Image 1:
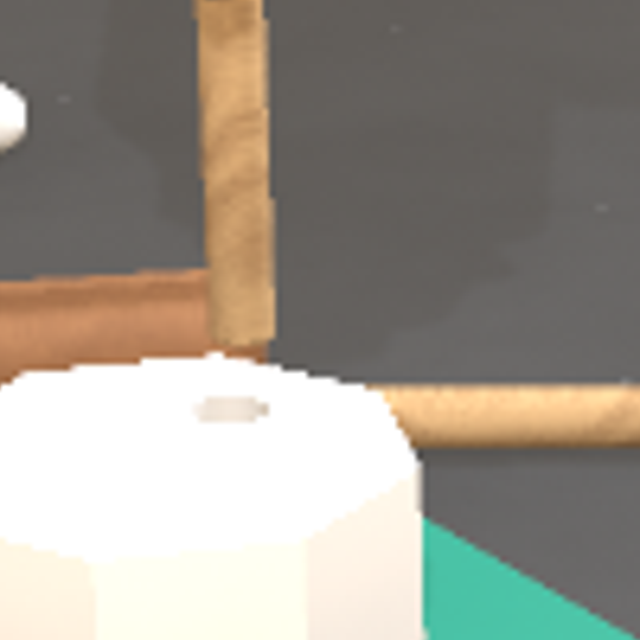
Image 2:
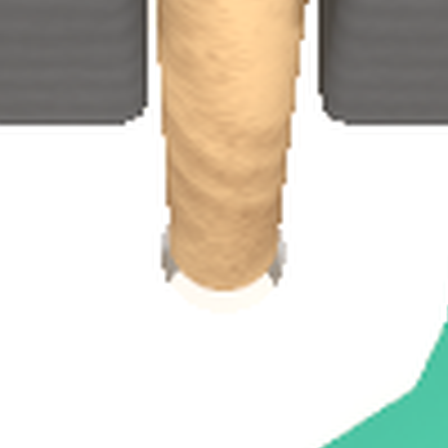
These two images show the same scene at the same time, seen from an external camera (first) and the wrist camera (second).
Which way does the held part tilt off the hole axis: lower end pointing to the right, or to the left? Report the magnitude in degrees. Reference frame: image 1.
0°

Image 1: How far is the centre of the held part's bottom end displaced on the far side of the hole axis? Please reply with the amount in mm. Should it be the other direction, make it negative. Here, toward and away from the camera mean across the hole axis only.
0.7

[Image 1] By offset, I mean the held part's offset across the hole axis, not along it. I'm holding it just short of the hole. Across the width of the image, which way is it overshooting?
To the right.

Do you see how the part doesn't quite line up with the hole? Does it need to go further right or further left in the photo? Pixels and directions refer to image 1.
It needs to go further left.

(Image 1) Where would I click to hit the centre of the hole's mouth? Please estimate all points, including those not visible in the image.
(229,409)

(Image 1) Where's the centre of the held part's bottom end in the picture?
(242,337)

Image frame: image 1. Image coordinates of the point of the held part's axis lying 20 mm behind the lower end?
(236,192)

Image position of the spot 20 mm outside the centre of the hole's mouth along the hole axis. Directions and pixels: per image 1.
(224,265)

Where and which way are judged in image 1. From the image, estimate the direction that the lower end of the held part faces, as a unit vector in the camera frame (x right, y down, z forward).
[0.03, 0.95, 0.30]

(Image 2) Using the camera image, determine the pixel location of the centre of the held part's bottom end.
(223,240)

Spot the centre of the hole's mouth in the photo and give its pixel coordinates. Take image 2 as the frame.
(223,252)

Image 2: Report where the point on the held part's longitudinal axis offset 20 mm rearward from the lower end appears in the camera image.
(226,150)

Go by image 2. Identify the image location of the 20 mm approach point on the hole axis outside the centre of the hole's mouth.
(225,169)

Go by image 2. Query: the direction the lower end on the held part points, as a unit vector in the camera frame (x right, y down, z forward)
[0.00, 0.31, 0.95]

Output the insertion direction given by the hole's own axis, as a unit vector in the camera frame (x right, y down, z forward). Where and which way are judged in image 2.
[0.00, 0.31, 0.95]

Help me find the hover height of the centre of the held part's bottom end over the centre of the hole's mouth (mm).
9.8

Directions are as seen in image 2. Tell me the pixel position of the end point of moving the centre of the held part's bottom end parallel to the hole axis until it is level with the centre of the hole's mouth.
(222,276)

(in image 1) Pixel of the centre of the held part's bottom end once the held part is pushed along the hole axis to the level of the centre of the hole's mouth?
(245,406)

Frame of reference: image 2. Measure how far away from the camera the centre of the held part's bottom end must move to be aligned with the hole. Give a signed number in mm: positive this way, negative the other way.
2.1

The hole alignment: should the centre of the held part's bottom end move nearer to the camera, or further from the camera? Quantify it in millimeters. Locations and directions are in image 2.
2.1 mm further
